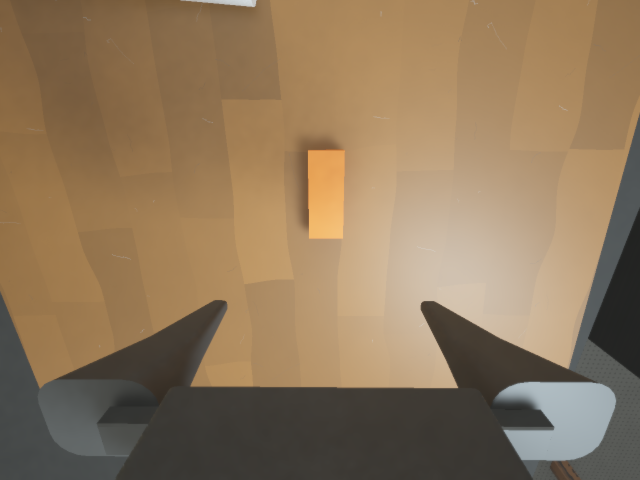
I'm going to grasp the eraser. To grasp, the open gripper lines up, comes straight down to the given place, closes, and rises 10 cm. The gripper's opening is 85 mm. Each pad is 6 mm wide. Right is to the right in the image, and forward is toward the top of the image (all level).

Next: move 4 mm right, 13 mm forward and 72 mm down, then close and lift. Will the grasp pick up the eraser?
Yes

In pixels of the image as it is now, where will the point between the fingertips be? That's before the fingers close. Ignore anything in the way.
(329, 230)

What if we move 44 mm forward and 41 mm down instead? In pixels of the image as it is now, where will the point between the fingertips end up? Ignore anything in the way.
(324, 190)

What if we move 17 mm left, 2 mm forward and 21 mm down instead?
(289, 280)
